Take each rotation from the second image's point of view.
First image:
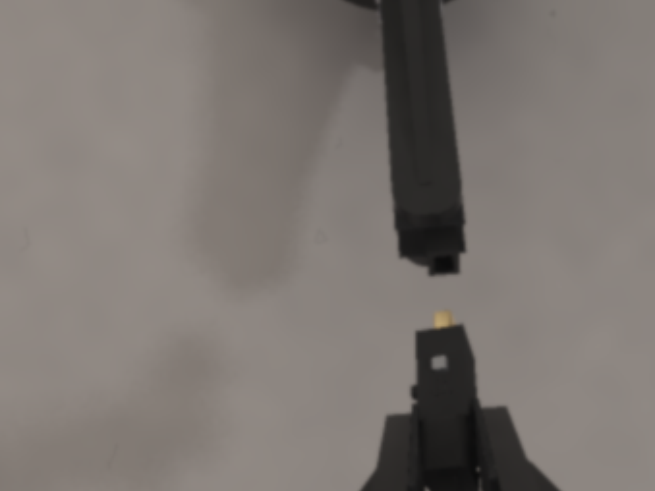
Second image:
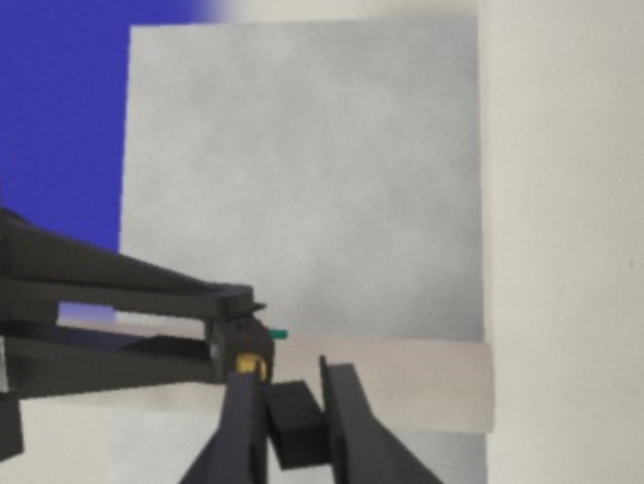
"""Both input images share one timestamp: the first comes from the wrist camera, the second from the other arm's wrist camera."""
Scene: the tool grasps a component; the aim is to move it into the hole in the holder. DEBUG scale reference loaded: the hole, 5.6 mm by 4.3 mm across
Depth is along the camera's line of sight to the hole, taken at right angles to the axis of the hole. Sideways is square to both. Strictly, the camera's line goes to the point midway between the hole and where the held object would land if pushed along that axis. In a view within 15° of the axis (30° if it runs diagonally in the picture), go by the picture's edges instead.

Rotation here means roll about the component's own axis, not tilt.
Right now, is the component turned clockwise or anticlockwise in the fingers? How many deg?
clockwise, 10 degrees
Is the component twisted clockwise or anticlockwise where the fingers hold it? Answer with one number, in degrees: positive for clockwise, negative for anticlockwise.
10
